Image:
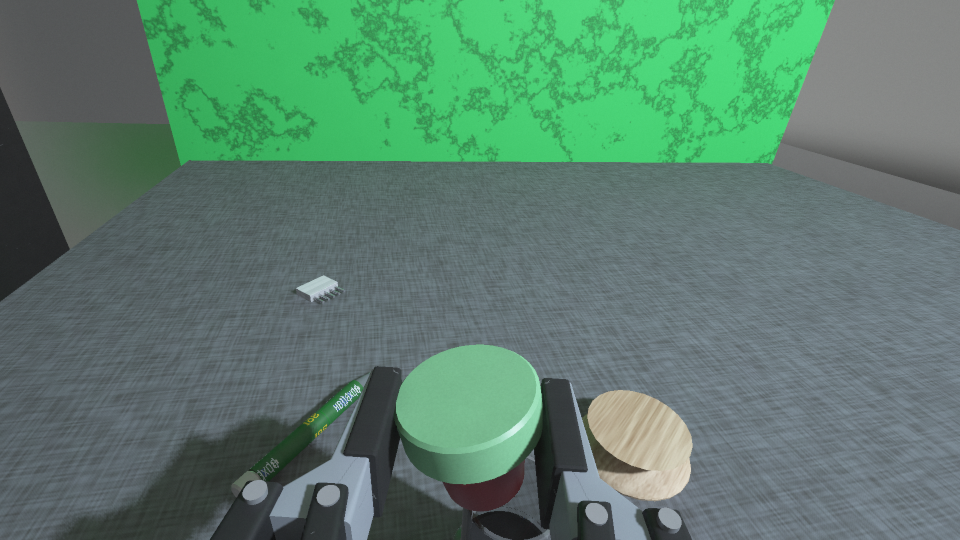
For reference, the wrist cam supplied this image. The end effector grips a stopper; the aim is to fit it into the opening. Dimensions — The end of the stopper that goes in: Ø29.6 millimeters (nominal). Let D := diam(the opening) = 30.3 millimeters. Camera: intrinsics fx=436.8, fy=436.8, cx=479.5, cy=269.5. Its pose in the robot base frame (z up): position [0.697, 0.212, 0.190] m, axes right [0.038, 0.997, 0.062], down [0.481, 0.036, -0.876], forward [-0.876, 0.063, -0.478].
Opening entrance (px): (513, 493)
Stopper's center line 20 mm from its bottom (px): (474, 428)
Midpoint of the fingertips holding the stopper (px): (469, 402)
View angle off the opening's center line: 35 degrees
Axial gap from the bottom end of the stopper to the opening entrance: 11.0 mm
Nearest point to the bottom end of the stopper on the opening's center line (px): (517, 471)
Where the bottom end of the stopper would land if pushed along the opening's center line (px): (482, 494)

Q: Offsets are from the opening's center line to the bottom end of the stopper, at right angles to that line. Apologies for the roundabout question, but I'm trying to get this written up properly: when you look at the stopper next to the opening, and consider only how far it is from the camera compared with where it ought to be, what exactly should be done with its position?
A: Move it farther from the camera

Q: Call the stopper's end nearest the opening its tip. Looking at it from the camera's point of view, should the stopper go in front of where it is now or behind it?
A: behind

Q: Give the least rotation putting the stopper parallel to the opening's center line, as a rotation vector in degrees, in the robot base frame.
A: [-12, 1, 0]

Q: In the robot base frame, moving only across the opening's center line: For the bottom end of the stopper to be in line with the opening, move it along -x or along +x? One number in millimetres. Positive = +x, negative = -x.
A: -0.6
